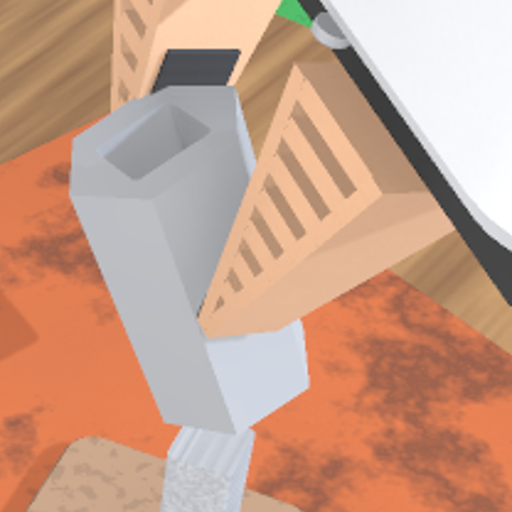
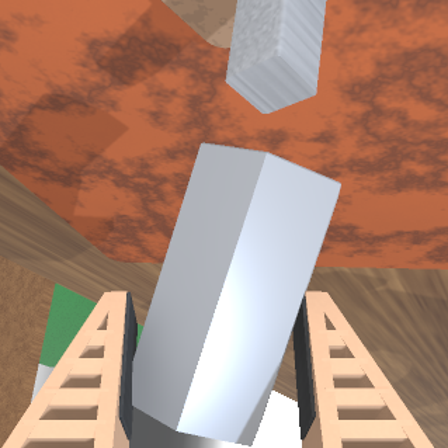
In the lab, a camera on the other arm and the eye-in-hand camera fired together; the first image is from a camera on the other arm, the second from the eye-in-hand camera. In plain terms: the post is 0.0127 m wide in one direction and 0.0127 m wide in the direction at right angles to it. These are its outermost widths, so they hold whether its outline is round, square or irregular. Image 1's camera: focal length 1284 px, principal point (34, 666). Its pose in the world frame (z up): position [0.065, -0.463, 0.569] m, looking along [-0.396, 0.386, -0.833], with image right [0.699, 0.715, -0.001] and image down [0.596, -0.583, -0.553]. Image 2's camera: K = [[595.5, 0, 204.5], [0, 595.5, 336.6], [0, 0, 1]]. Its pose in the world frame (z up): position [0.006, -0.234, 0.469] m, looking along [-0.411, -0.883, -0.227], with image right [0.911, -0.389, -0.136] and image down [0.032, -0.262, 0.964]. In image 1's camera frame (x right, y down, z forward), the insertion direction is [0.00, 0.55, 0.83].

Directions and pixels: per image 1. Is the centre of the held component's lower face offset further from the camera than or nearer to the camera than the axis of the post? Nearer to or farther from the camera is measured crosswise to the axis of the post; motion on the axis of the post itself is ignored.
nearer
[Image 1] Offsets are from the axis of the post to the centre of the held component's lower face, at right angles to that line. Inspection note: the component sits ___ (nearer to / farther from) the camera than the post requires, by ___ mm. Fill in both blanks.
Nearer to, 1.4 mm
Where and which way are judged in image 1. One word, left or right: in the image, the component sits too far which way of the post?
right
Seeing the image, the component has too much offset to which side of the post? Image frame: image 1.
The right
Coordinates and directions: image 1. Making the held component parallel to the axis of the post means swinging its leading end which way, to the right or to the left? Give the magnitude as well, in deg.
22° left
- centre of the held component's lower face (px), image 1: (234, 377)
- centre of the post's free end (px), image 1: (211, 442)
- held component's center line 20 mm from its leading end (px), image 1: (202, 286)
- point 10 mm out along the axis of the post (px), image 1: (218, 403)
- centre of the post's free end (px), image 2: (270, 87)
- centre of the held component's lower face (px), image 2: (273, 171)
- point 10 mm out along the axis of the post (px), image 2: (264, 134)
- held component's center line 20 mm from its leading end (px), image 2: (238, 278)
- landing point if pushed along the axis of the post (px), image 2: (283, 85)
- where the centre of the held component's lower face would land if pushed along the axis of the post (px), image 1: (221, 449)
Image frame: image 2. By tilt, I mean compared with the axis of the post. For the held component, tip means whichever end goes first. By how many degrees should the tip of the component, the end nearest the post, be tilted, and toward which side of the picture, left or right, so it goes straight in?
11° to the left
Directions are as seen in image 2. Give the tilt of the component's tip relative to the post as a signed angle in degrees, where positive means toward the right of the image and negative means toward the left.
+11°
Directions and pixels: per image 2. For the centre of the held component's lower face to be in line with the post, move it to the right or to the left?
left
